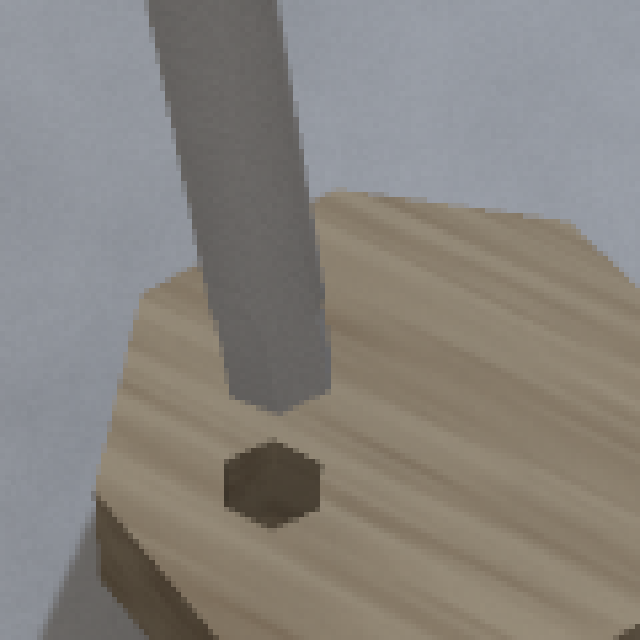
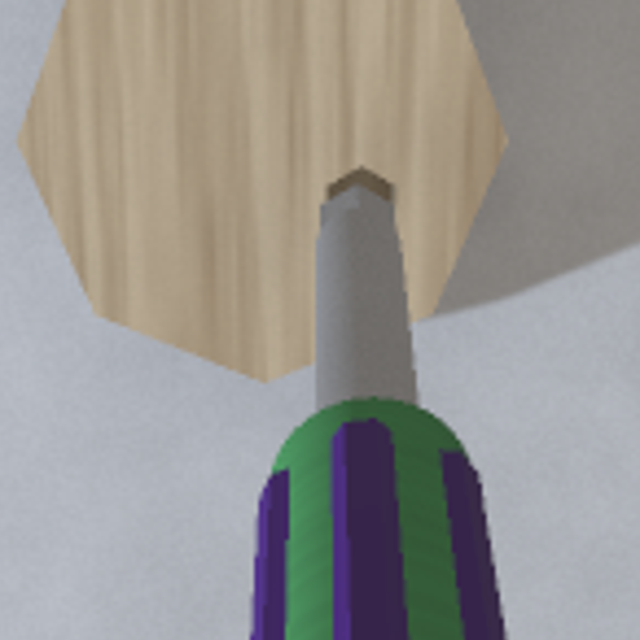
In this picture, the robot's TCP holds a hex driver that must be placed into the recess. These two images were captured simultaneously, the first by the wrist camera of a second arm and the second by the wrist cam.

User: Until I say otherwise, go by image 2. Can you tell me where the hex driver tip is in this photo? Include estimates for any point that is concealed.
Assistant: (356, 223)
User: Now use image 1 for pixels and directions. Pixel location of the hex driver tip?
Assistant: (281, 377)
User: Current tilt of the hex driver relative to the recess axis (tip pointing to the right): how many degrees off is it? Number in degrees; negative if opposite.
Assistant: 8
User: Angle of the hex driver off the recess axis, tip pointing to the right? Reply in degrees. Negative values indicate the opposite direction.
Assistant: 8
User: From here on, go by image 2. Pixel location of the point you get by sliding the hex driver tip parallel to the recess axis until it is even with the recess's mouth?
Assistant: (353, 207)
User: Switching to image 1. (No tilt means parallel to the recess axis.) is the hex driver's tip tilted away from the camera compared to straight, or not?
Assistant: no
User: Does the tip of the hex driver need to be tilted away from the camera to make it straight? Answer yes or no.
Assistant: yes
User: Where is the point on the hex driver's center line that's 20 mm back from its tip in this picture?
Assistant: (251, 212)
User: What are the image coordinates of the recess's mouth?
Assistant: (272, 484)
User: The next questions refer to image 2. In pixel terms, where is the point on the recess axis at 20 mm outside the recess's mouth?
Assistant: (366, 229)
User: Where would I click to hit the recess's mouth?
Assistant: (361, 207)
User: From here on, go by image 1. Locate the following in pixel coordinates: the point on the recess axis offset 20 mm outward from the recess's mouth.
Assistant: (276, 349)
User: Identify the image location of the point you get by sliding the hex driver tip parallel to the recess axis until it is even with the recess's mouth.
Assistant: (278, 476)
